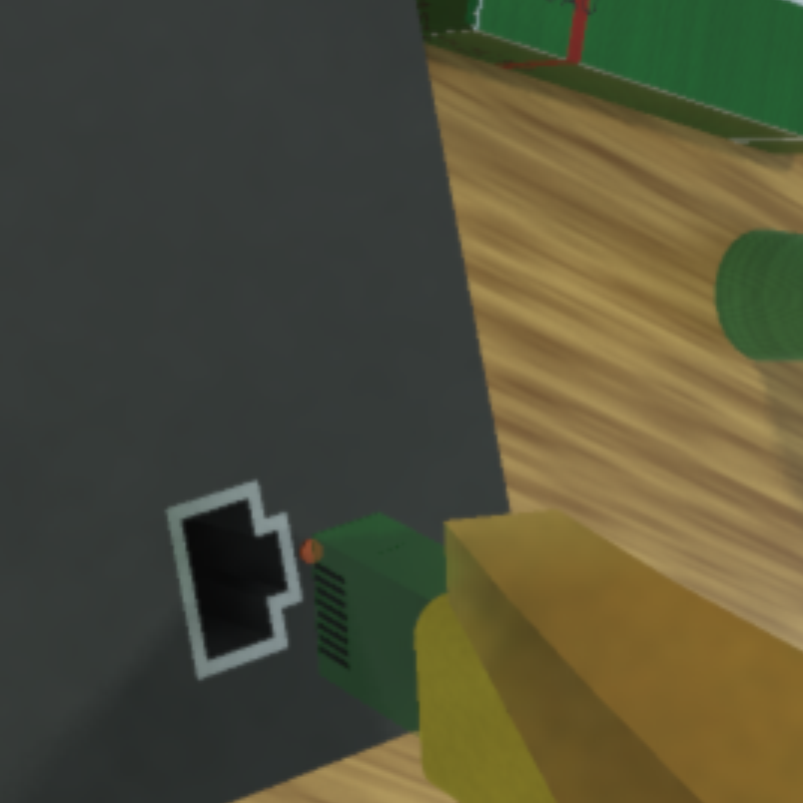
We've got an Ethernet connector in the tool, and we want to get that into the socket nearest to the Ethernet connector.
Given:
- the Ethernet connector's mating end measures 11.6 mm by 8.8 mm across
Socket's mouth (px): (227,578)
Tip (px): (347,592)
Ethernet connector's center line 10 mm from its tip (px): (435,642)
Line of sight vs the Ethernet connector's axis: 45.3 deg
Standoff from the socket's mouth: 11.8 mm
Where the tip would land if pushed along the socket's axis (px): (258,567)
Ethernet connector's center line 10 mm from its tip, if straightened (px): (431,616)

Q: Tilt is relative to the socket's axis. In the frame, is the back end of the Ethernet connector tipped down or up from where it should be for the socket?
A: down

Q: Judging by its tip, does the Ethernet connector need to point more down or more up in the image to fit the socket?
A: down

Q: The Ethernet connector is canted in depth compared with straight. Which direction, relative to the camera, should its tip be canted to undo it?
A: Away from the camera

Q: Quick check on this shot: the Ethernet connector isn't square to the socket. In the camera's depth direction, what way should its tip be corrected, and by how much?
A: Away from the camera, 6.1°

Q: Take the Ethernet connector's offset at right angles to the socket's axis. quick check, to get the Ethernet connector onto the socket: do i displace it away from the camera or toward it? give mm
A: toward the camera, 2.7 mm

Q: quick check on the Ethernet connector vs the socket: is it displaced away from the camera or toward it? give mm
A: away from the camera, 2.7 mm
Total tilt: 11.8 deg
